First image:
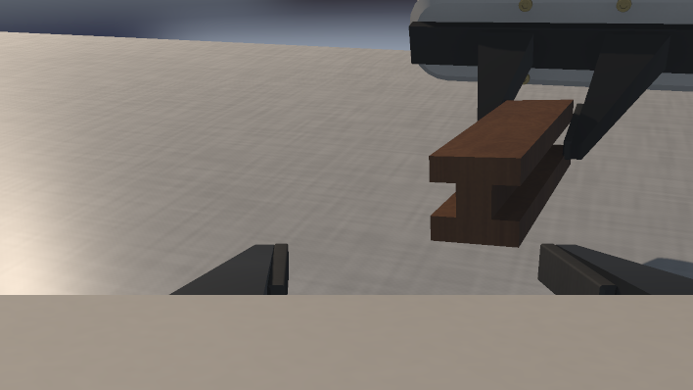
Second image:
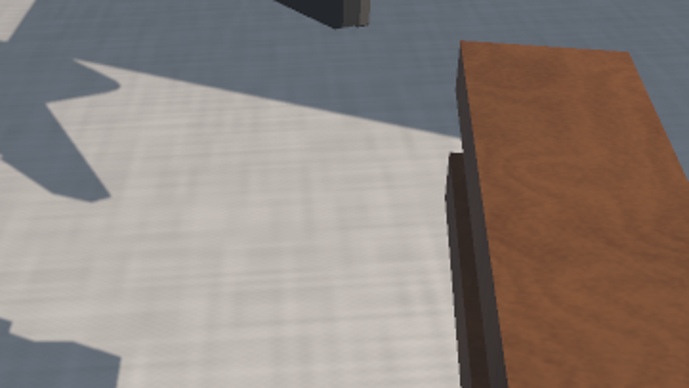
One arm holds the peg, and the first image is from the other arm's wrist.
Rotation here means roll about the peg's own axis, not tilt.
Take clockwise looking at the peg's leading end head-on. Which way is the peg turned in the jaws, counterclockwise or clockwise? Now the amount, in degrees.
4° counterclockwise
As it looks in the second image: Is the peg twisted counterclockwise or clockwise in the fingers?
clockwise
